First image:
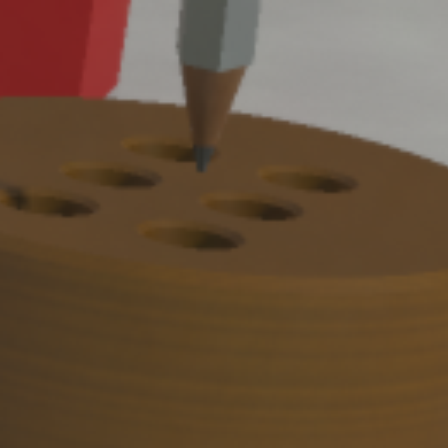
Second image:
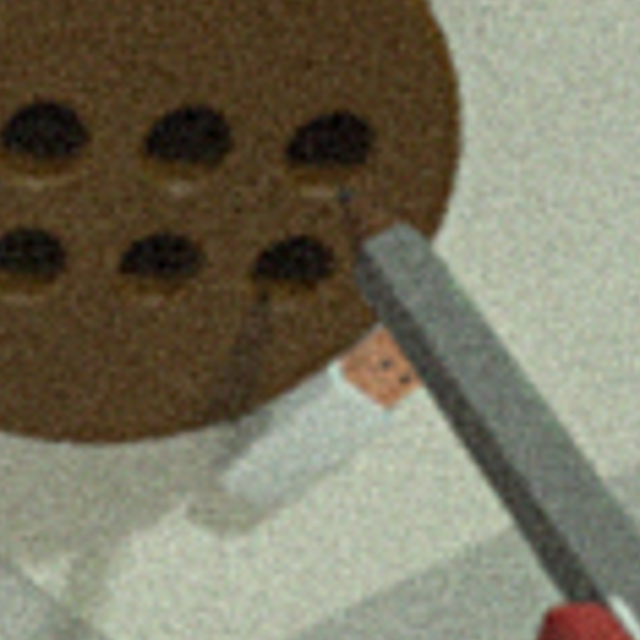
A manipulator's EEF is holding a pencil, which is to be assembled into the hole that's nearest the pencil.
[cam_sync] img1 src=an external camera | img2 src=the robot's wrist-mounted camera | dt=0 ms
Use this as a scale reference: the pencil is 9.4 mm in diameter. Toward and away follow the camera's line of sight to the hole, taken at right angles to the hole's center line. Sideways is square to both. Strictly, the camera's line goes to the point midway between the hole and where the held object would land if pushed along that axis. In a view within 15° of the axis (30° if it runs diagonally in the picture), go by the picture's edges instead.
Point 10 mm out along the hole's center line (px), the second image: (345, 202)
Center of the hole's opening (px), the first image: (191, 234)
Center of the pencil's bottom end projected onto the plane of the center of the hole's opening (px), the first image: (190, 234)
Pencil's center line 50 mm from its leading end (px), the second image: (531, 463)
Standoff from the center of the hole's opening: 7.5 mm
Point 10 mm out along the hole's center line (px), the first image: (205, 149)

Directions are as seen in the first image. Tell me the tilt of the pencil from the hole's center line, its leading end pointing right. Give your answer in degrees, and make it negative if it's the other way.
+3

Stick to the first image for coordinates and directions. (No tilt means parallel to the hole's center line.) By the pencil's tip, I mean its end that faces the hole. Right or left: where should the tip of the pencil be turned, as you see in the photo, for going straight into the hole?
left
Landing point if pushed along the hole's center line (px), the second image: (329, 155)
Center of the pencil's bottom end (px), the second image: (341, 190)
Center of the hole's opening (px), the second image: (329, 154)

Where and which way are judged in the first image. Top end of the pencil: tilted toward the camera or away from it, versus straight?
Toward

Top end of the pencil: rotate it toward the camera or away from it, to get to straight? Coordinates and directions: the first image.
Away

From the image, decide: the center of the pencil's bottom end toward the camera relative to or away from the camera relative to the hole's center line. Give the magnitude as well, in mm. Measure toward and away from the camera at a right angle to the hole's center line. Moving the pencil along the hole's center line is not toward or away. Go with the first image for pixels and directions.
0.0 mm
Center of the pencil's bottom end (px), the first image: (201, 170)

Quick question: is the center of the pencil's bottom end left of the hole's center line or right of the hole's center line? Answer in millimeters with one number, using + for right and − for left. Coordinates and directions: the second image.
0.0
